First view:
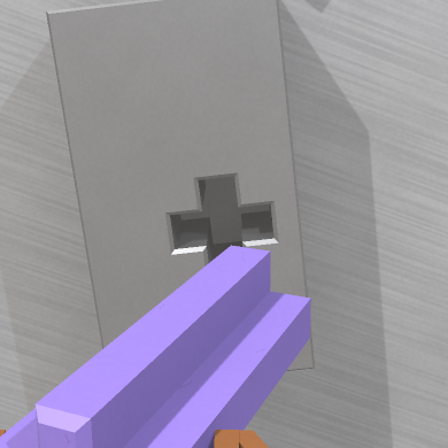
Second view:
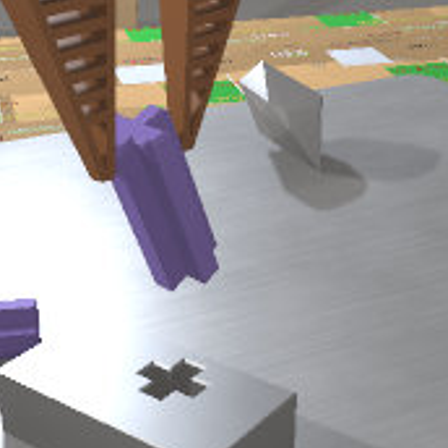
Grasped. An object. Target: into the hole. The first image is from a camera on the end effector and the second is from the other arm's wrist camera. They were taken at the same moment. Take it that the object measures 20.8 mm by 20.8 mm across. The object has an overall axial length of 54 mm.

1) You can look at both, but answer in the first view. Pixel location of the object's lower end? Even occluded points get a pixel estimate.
(253, 304)
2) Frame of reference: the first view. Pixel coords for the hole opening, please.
(222, 227)
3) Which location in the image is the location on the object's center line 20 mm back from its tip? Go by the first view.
(201, 358)
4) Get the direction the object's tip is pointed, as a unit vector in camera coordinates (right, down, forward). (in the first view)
[0.40, -0.24, 0.89]
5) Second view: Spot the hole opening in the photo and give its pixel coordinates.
(173, 378)
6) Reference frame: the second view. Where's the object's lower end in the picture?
(187, 267)
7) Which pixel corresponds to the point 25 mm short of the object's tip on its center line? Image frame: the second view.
(163, 206)
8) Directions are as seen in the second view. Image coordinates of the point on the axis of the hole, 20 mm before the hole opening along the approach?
(171, 323)
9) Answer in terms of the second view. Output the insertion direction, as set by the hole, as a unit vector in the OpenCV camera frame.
[0.02, 0.87, 0.49]
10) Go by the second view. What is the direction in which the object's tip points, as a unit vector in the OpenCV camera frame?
[0.27, 0.65, 0.71]
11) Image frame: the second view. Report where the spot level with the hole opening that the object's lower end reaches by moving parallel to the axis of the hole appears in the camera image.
(189, 373)
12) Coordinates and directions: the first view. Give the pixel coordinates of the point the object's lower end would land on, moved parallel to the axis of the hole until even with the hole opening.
(249, 235)
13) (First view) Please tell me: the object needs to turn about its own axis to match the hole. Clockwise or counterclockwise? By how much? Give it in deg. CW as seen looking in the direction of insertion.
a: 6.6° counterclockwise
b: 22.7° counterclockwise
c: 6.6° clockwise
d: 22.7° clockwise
a
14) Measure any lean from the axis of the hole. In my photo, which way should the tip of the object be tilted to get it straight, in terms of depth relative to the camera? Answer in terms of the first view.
Away from the camera
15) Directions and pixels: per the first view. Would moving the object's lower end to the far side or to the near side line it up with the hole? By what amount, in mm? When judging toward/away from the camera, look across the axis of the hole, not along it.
1.6 mm to the near side
